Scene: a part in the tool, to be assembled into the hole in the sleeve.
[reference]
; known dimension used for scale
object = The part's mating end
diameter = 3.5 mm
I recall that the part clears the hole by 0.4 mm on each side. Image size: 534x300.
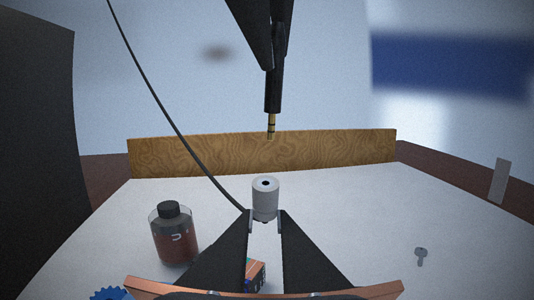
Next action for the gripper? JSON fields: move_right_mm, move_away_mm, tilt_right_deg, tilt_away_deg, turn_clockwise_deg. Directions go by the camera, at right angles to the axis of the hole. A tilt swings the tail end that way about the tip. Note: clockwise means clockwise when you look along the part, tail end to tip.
{"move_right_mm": -1.9, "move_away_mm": 0.0, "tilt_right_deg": -2, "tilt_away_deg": -4, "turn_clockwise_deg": 0}
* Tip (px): (270, 139)
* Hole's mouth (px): (265, 183)
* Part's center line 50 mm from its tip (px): (277, 31)
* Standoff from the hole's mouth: 25.7 mm
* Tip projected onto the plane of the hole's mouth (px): (269, 183)
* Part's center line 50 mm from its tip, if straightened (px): (273, 31)
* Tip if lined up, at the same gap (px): (266, 139)
